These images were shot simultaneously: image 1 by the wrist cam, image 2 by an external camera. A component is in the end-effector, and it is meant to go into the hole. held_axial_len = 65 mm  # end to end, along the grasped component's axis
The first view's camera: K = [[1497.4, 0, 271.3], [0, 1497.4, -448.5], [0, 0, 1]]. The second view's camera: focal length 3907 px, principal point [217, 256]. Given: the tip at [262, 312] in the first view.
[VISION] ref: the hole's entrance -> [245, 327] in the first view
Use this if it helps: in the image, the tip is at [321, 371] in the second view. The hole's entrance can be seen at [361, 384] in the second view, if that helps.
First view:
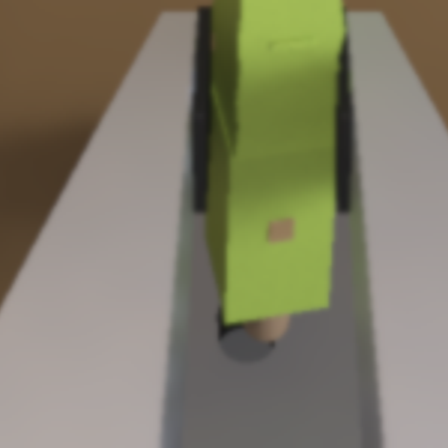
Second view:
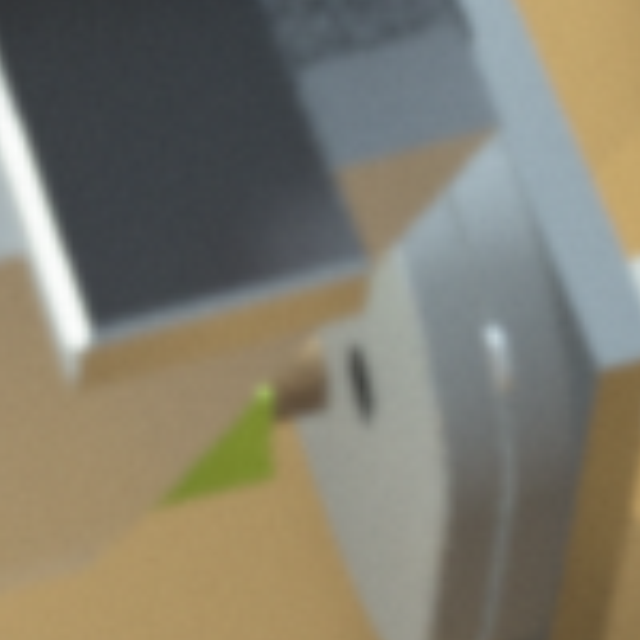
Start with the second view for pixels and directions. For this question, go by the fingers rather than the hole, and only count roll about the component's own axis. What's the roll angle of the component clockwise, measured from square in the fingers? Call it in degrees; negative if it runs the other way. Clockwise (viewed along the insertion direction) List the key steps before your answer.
Across its tip, its midline runs from [312, 349] to [329, 394]
Square in the fingers, that would run from [312, 345] to [329, 397]
So it's rolled about 13° anticlockwise
Final answer: -13

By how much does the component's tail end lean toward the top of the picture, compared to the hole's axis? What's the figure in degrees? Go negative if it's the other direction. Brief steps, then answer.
Tip at [321, 371]
10 mm back along its center line: [202, 401]
If it were straight, that would be at [203, 403]
The difference has a component of 1.7 px toward the top of the picture
At about 12.41 px/mm, that's 1.7 / 12.41 = 0.1 mm
Its tail end leans asin(0.1 / 10) = 1° that way, so its tip points toward the bottom of the picture
Final answer: 1

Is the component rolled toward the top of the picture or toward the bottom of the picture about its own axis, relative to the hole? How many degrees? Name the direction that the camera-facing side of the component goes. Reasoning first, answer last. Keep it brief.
Across its tip, its midline runs from [312, 349] to [329, 394]
Matched to the hole, that would run from [312, 347] to [329, 396]
So it's rolled about 7° toward the top of the picture
Final answer: 7 degrees up
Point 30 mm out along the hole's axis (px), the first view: [247, 95]
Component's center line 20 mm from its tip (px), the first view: [269, 156]
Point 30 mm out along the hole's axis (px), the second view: [5, 480]
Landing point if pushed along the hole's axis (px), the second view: [355, 362]
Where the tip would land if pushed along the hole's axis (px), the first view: [262, 333]
